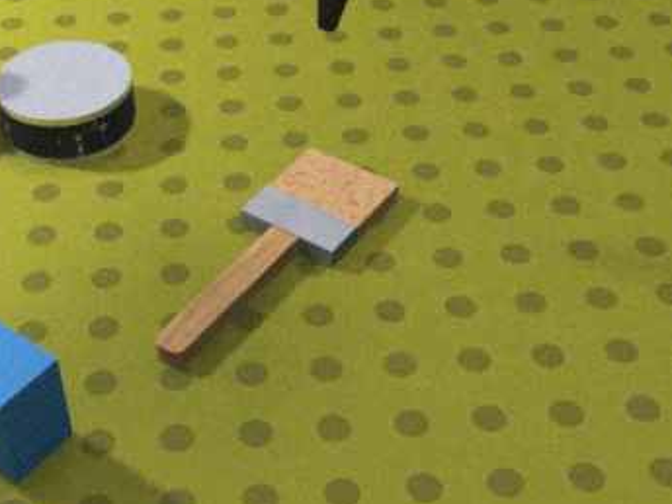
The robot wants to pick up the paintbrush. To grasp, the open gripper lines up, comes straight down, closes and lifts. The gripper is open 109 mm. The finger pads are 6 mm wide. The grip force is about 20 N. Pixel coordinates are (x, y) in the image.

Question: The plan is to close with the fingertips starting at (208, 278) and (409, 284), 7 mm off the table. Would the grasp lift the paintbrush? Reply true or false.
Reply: true
